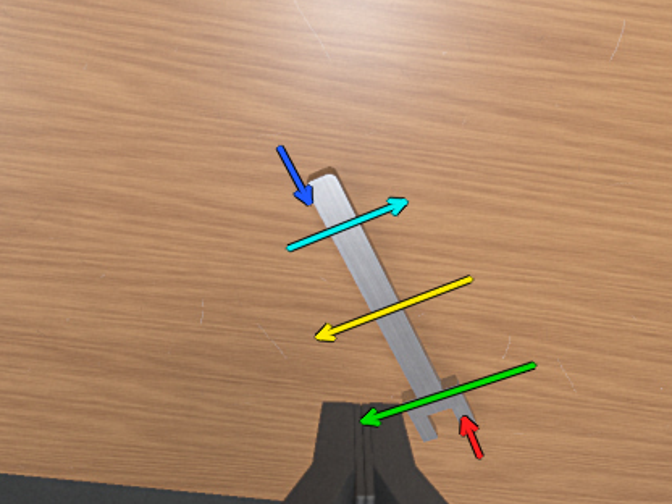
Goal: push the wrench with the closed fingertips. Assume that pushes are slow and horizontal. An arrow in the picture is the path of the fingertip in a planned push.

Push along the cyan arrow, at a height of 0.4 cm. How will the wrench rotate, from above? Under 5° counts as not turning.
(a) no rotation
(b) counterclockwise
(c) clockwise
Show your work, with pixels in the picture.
The push goes from (289, 248) to (404, 202).
In the picture, it goes mostly right.
The center of mass is at (397, 328).
The push's line passes above the center of mass.
Pushing right, above the center of mass, turns it clockwise.
Answer: c
